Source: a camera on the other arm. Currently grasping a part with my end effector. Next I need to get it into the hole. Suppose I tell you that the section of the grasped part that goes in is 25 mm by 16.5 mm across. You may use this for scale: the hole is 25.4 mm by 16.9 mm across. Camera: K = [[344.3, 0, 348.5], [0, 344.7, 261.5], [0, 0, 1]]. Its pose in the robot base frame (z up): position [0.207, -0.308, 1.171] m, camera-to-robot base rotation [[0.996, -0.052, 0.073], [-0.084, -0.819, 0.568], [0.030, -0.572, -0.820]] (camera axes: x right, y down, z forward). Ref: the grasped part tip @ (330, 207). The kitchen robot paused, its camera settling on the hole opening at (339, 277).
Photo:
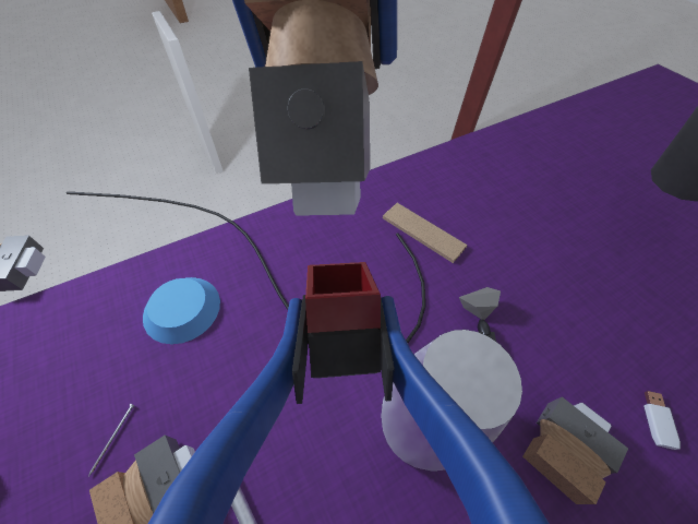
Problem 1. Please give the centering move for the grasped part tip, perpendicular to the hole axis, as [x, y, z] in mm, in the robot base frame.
[1.8, -0.8, 0.6]
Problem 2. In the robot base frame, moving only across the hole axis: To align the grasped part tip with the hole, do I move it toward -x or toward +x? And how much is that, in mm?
+x, 2 mm
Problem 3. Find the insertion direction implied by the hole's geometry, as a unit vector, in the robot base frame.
[0.00, -0.61, -0.79]
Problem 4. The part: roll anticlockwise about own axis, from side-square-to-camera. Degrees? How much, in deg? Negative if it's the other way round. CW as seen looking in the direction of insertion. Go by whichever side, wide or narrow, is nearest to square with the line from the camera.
-8
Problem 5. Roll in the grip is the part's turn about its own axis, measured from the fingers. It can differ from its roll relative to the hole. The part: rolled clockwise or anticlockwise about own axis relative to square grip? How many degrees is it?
Anticlockwise, 4°
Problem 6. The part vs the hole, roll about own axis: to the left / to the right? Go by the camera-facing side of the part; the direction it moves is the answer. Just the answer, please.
Left
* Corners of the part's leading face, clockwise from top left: (295, 215), (312, 202), (359, 201), (354, 214)
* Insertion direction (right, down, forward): [0.03, 0.95, 0.30]
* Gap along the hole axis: 22 mm
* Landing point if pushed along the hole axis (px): (333, 276)
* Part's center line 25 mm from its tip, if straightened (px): (326, 117)
